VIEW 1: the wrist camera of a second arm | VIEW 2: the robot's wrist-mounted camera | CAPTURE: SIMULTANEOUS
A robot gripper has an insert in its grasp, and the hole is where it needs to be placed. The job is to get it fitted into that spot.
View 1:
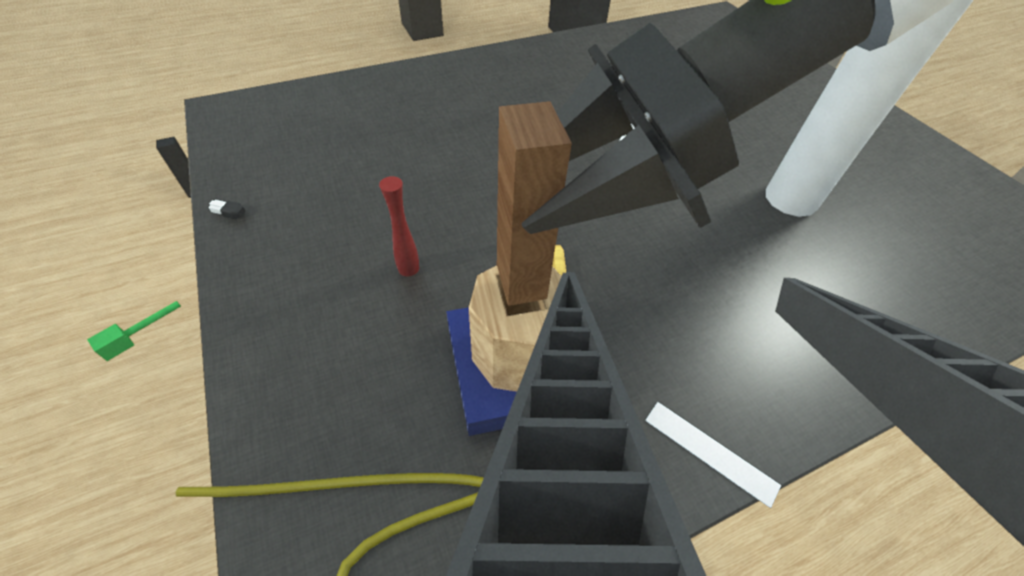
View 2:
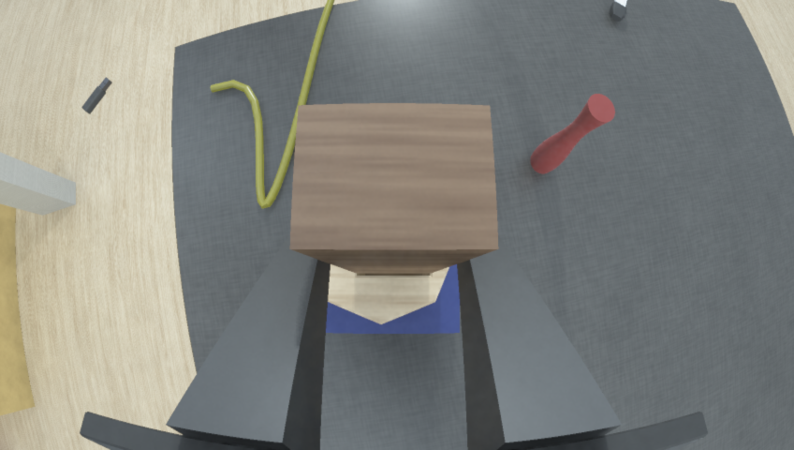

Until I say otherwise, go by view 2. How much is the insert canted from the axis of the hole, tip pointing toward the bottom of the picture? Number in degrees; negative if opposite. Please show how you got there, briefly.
Tip at (393, 245)
50 mm back along its center line: (393, 230)
If it were straight, that would be at (393, 230)
The difference has a component of 0.5 px toward the bottom of the picture
At about 2.79 px/mm, that's 0.5 / 2.79 = 0.2 mm
Its top leans asin(0.2 / 50) = 0° that way
=> 0

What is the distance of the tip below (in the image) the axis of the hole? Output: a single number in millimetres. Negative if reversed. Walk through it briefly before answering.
Tip at (393, 245), hole at (393, 247)
Gap along the axis ≈ 10.7 mm
Pushed straight in, it lands at (393, 247)
Its miss has a component of 0.5 px toward the top of the picture
Scale that way ≈ 1.97 px/mm
Offset = 0.5 / 1.97 = 0.3 mm
=> -0.3

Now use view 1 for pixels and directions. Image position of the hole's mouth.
(521, 290)

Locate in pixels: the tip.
(521, 281)

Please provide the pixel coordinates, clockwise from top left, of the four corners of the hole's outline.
(496, 274), (533, 268), (547, 308), (507, 315)

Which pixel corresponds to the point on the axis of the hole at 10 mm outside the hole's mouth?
(521, 282)

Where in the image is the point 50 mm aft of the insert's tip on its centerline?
(525, 230)

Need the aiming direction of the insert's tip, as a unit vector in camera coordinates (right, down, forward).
[-0.03, 0.61, 0.79]

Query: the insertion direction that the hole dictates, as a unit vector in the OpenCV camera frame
[-0.03, 0.61, 0.79]

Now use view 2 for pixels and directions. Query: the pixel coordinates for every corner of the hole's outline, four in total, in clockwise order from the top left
(357, 220), (430, 220), (430, 275), (356, 275)

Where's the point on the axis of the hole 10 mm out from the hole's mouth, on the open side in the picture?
(393, 245)

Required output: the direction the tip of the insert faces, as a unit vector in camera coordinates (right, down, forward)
[0.00, 0.16, 0.99]

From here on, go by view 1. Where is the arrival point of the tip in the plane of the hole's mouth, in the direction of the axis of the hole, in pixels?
(520, 291)
